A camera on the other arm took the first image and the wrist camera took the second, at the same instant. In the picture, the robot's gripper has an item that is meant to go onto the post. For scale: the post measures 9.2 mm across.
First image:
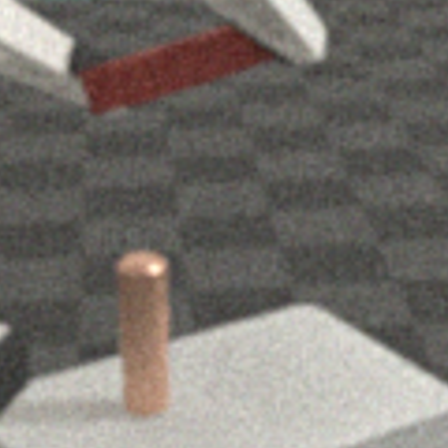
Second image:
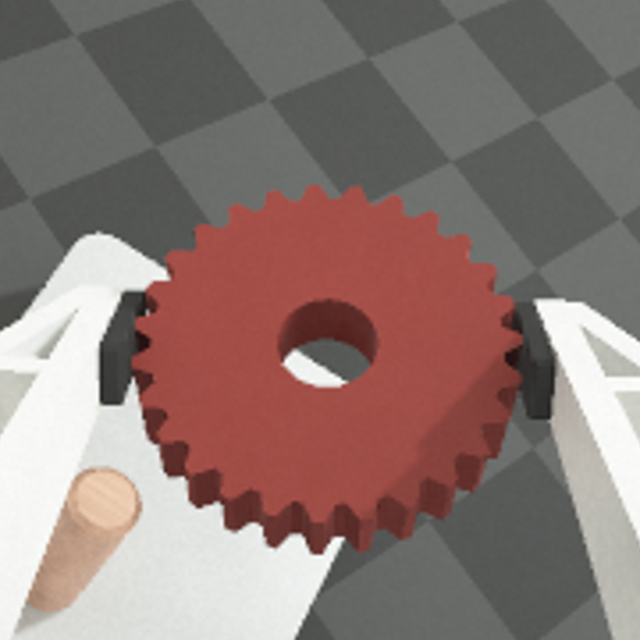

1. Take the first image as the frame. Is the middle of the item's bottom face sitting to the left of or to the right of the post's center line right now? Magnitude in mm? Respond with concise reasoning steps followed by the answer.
Bottom at (191, 83), post at (141, 259)
Gap along the axis ≈ 37.2 mm
Pushed straight on, it lands at (196, 273)
Its miss has a component of 54.1 px right
Scale that way ≈ 5.29 px/mm
Offset = 54.1 / 5.29 = 10.2 mm
Answer: right, 10.2 mm
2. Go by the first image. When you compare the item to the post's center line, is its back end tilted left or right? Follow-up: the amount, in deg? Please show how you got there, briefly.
Bottom at (191, 83)
10 mm back along its center line: (173, 30)
If it were straight, that would be at (189, 29)
The difference has a component of 15.8 px left
At about 5.63 px/mm, that's 15.8 / 5.63 = 2.8 mm
Its back end leans asin(2.8 / 10) = 16° that way, so its bottom points right
Answer: left, 16°
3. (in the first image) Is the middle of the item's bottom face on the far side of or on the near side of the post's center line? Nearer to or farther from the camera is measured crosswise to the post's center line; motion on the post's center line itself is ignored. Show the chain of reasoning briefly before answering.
The first image: bottom at (191, 83), post at (141, 259)
The second image: bottom at (326, 381), post at (106, 499)
Let g be the gap along the axis, d the offset away from the first image's camera, and s the offset to the right in the first image
s ≈ 10.2 mm
In the first image it looks 31.4 mm out along the axis: 0.92 g + 0.39 d - 0.01 s = 31.4
In the second image it looks 11.1 mm across the axis (right is positive): -0.91 d + 0.42 s = 11.1
Solving: g = 37.4 mm, d = -7.5 mm
Answer: near side
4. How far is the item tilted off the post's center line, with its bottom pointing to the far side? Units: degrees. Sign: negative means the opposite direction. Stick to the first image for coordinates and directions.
-14
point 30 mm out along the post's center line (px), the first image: (135, 111)
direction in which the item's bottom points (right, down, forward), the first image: [0.29, 0.94, 0.14]
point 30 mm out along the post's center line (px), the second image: (182, 391)
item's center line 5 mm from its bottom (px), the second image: (327, 356)
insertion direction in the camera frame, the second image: [-0.32, 0.57, 0.76]
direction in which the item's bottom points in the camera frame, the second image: [0.05, 0.62, 0.78]
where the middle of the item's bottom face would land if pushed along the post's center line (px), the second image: (208, 515)
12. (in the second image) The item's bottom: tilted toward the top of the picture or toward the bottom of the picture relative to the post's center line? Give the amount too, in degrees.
down, 2°
